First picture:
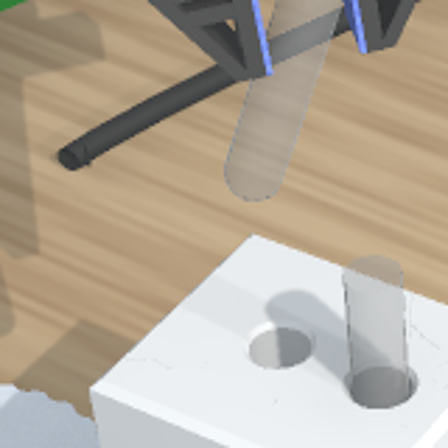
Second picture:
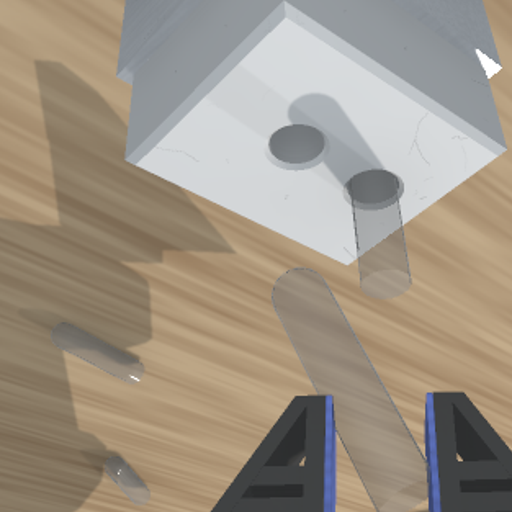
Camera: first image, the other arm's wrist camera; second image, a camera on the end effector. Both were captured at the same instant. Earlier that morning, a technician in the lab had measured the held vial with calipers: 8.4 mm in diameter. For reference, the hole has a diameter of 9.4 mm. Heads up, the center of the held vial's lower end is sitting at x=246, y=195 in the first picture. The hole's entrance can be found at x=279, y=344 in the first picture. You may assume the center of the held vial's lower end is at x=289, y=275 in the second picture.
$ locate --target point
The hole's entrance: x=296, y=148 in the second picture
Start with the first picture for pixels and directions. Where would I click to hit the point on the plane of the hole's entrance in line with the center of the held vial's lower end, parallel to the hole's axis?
x=263, y=340
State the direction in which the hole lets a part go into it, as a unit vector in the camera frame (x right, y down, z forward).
[0.03, 0.72, 0.70]
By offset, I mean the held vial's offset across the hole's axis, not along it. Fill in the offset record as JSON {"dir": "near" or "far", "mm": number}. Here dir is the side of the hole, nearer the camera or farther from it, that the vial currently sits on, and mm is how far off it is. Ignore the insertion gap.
{"dir": "far", "mm": 1.3}
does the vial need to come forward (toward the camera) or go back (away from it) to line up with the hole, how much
forward, 1.3 mm
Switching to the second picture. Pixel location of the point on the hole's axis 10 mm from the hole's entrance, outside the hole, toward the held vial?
x=299, y=192
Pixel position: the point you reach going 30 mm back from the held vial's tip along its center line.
x=381, y=447
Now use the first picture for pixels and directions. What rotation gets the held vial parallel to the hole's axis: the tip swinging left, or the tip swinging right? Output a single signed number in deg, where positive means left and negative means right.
-21
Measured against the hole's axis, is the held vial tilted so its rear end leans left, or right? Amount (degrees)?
right, 21°
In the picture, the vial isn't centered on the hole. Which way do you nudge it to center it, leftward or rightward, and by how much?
Rightward, 2.4 mm
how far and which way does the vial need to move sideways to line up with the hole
2.4 mm right
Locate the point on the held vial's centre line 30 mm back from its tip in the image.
x=305, y=14
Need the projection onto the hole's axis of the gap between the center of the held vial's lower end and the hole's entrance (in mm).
27.2 mm
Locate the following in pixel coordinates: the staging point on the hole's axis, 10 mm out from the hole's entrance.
x=274, y=292
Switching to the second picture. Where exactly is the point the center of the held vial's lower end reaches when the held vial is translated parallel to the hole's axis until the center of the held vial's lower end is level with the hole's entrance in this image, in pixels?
x=282, y=143
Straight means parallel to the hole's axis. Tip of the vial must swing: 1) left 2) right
2
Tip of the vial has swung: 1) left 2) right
1
